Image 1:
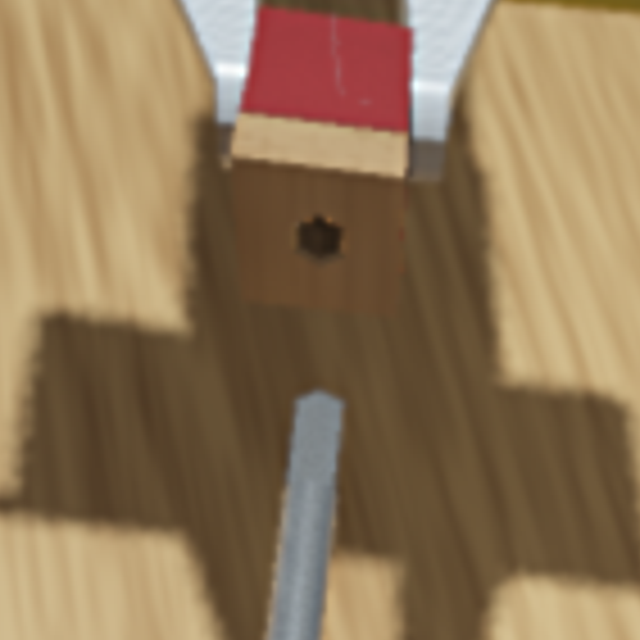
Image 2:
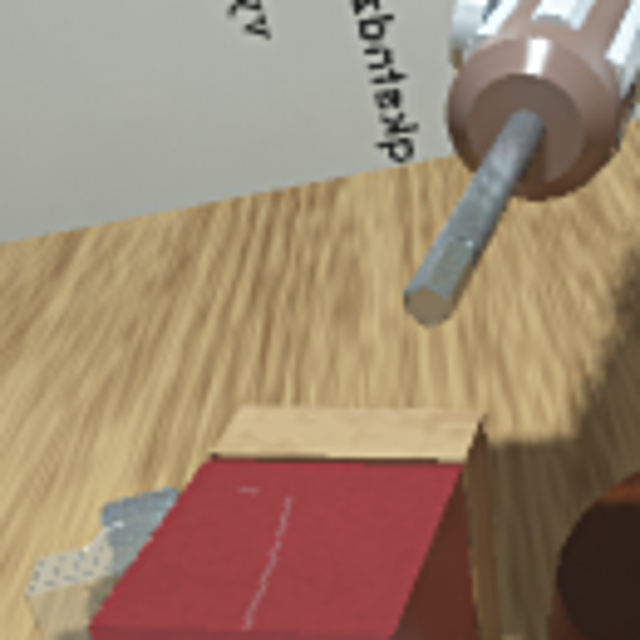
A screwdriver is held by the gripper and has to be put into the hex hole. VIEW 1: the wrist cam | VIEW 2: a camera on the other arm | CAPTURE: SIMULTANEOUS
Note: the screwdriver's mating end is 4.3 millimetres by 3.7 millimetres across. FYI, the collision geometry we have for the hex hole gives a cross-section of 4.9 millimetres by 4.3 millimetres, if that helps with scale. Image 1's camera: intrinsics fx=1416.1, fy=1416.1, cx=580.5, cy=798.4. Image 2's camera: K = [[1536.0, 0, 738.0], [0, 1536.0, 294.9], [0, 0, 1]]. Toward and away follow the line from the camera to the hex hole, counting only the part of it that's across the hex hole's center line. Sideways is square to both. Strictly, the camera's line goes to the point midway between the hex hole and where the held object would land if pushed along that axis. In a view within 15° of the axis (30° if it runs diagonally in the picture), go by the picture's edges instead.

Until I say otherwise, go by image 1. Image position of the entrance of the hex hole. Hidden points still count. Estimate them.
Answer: (318, 241)
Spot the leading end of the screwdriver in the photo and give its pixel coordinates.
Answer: (321, 408)
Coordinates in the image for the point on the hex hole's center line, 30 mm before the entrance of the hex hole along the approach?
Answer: (291, 474)
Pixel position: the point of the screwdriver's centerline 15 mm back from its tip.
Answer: (305, 543)
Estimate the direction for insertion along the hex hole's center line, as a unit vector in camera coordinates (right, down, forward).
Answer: [-0.01, -0.86, 0.50]
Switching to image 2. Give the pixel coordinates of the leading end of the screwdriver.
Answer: (426, 306)
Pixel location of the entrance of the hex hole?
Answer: (375, 517)
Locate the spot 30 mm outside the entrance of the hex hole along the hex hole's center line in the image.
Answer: (468, 322)
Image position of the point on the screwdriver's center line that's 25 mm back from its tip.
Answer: (488, 196)
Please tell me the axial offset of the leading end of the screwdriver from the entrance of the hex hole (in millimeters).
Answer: 25.5
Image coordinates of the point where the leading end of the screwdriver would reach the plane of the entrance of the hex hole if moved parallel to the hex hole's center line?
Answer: (337, 470)
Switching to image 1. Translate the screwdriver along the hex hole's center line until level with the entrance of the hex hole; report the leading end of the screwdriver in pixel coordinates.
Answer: (342, 212)
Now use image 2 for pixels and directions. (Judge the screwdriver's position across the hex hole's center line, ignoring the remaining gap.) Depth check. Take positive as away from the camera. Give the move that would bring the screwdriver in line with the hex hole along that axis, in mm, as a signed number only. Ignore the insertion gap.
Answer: +2.1
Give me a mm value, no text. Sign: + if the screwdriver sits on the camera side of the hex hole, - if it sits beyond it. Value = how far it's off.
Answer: 2.1
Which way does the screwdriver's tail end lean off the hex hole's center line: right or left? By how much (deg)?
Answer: 0°
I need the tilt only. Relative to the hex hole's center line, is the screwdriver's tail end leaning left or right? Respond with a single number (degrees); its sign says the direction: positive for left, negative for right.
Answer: 0
